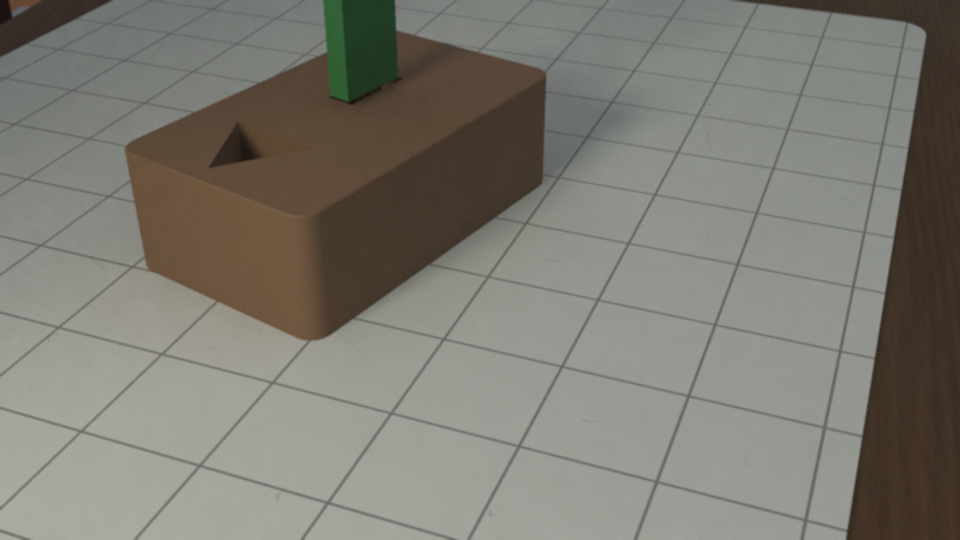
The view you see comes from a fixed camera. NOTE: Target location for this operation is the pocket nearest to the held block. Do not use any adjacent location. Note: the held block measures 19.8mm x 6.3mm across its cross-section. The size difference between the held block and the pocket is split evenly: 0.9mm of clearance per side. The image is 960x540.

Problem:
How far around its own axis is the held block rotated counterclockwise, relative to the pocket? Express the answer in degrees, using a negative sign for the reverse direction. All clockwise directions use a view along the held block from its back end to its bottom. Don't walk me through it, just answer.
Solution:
-1
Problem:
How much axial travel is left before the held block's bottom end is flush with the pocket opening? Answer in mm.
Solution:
2 mm
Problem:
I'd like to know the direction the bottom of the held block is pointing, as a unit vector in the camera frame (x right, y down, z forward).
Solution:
[0.00, 0.84, 0.54]
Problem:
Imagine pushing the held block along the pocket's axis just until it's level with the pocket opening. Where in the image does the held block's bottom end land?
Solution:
[365, 95]
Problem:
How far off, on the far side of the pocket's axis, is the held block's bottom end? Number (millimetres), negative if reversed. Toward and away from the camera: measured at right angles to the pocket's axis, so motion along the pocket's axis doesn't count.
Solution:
-5
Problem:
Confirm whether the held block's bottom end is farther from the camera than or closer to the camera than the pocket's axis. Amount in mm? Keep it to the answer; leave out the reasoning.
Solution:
Closer, 5 mm
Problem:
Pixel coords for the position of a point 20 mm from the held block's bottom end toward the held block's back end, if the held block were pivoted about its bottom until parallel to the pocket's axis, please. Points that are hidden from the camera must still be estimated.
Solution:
[360, 16]
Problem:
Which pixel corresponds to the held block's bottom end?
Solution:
[364, 89]
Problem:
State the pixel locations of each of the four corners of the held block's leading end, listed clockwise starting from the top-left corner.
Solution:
[335, 98], [380, 76], [393, 80], [348, 102]
